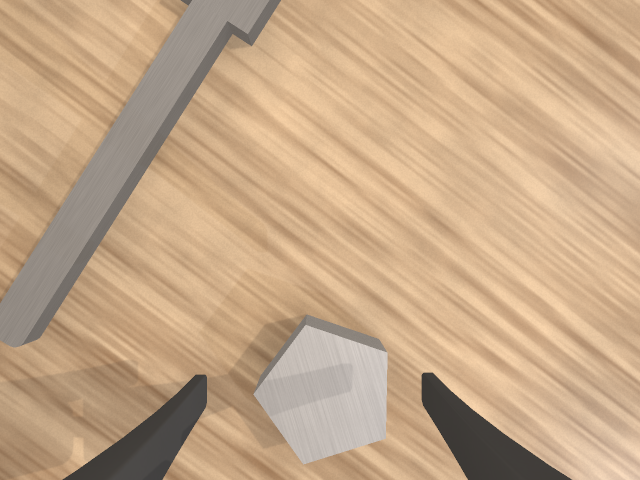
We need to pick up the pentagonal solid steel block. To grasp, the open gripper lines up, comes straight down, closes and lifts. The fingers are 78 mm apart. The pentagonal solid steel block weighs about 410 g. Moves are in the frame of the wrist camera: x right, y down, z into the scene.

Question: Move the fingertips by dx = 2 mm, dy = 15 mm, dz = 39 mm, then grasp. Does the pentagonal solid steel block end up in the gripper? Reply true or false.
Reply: true
